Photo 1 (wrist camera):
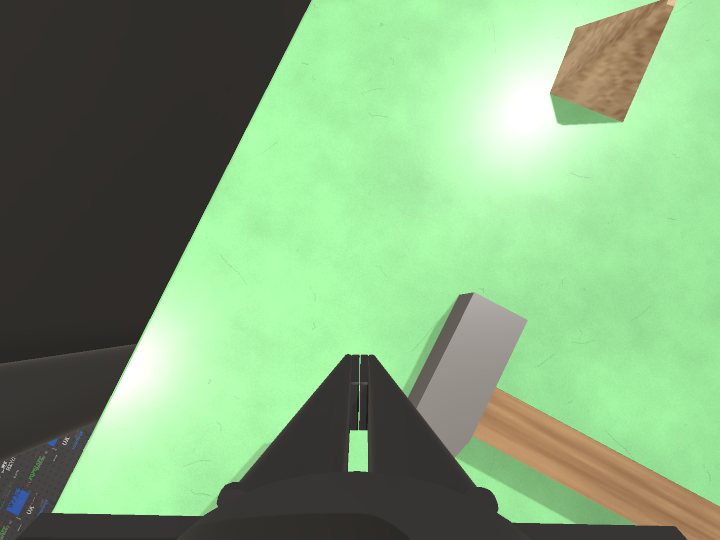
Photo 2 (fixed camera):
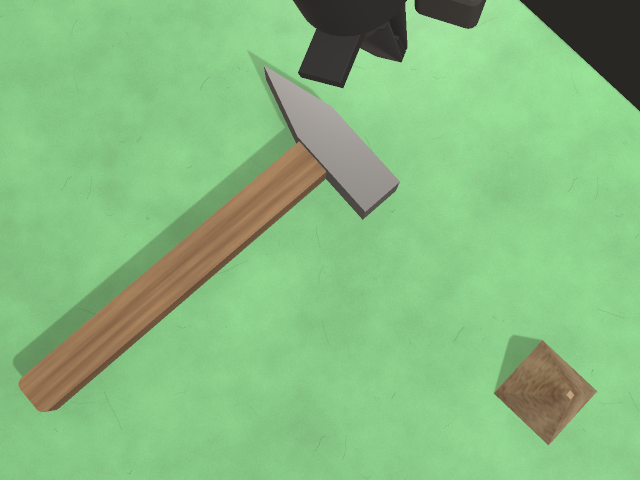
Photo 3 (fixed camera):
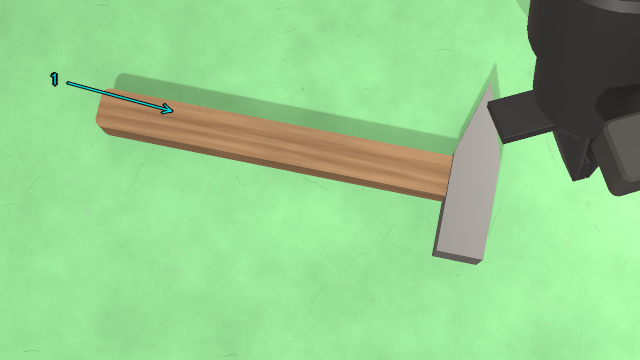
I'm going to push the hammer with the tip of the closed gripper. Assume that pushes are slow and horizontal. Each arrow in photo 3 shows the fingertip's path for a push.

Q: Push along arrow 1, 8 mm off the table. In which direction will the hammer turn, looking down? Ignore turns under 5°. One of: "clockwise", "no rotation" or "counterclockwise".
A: no rotation
